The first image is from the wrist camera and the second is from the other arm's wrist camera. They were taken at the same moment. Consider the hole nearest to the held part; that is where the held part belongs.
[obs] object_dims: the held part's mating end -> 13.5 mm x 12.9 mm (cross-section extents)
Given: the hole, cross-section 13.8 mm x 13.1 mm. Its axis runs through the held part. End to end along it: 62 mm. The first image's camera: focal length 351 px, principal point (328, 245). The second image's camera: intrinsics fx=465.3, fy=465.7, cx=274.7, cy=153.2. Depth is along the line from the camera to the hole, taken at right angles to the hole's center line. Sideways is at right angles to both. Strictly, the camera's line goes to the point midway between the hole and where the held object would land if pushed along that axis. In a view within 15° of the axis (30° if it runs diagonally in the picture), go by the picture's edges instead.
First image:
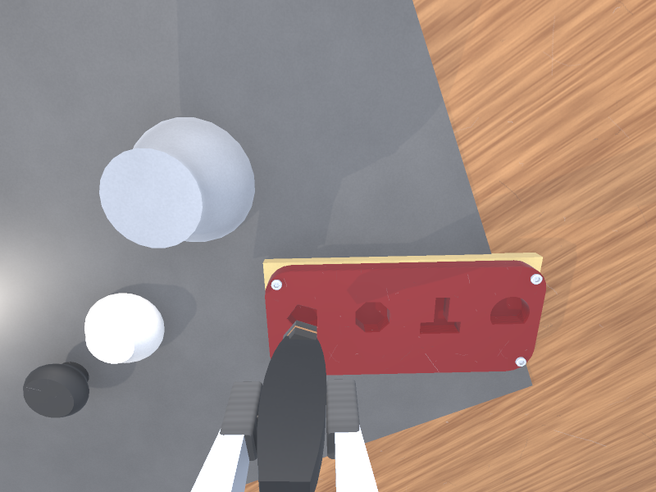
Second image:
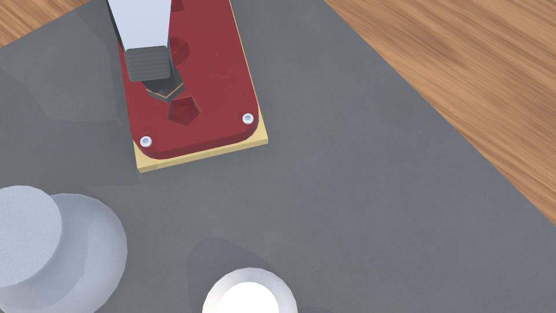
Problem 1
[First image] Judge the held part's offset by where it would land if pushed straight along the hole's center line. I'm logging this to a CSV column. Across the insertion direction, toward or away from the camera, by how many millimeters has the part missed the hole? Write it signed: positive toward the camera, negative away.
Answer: 3.3
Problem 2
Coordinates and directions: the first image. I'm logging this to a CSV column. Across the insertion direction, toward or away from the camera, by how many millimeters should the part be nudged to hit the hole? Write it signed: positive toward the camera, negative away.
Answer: -3.3
